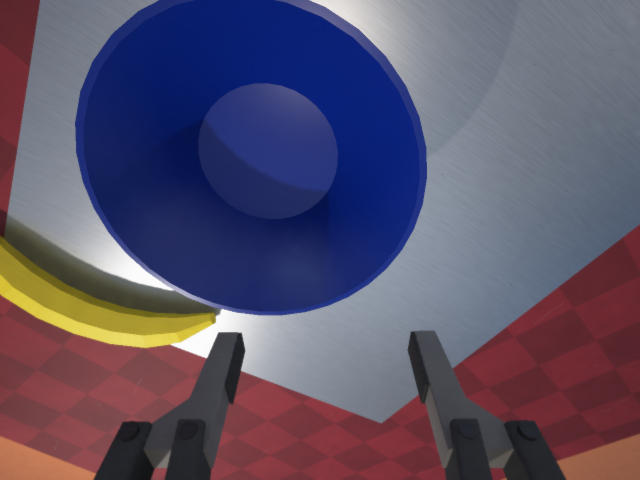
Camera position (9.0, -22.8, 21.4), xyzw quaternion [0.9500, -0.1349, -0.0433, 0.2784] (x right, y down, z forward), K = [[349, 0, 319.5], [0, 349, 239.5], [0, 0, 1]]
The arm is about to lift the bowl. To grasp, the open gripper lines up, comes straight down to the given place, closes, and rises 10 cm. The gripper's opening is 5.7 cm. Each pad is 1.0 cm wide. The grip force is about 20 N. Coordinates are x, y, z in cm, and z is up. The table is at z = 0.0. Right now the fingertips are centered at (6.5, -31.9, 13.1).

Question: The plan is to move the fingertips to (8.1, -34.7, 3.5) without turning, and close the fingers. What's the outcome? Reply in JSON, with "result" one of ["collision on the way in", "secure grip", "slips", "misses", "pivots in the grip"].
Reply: {"result": "pivots in the grip"}

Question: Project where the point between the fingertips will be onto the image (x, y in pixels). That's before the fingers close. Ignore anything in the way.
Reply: (362, 242)

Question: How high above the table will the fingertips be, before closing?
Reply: 3.5 cm

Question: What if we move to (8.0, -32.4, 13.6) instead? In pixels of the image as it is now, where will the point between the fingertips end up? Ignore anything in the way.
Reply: (373, 353)

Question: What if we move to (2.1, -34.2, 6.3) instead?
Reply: (262, 288)

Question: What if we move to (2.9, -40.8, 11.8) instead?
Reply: (307, 446)

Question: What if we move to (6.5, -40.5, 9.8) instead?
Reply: (367, 395)
